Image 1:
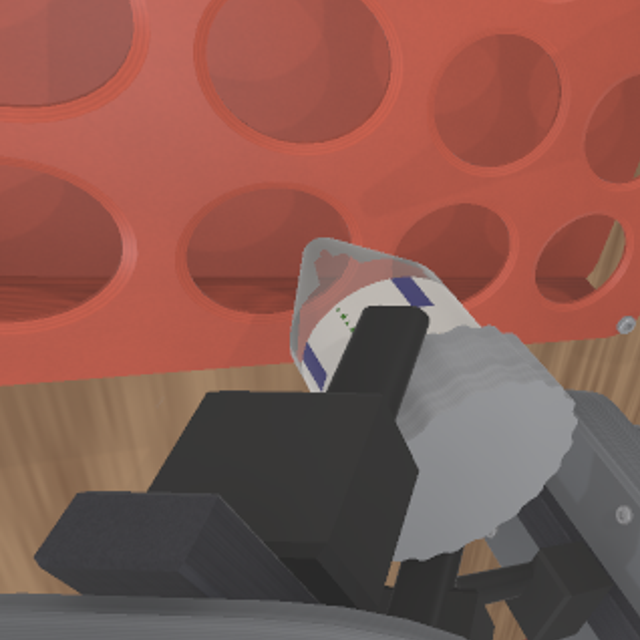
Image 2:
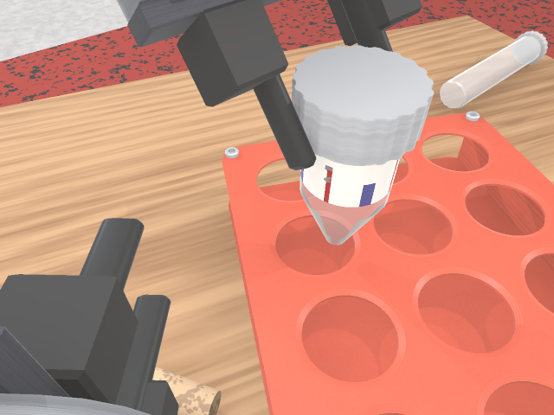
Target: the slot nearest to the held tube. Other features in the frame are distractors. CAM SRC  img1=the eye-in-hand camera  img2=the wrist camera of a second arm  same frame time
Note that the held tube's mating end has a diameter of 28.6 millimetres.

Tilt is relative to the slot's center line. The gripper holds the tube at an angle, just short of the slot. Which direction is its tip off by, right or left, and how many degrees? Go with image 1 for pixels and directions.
Left, 4 degrees
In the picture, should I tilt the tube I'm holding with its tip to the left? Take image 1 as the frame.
No
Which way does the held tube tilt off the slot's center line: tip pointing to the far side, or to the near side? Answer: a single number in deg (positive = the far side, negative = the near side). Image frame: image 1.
-1
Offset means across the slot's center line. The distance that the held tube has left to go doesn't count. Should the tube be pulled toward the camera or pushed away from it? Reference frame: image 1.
pushed
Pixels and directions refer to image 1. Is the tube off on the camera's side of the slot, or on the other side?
the camera's side
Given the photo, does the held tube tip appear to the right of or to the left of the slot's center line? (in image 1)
Right
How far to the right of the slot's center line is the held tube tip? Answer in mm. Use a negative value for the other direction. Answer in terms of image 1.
+8.1
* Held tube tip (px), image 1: (321, 252)
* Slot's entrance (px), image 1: (276, 257)
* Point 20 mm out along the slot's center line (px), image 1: (303, 314)
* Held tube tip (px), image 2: (335, 237)
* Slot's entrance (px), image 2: (315, 241)
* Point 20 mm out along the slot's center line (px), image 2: (316, 203)
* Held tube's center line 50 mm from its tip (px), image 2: (354, 125)
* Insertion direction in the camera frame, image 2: [0.03, 0.72, 0.69]
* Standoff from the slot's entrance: 7.1 mm
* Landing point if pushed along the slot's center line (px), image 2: (334, 250)
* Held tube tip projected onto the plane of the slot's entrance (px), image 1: (311, 234)
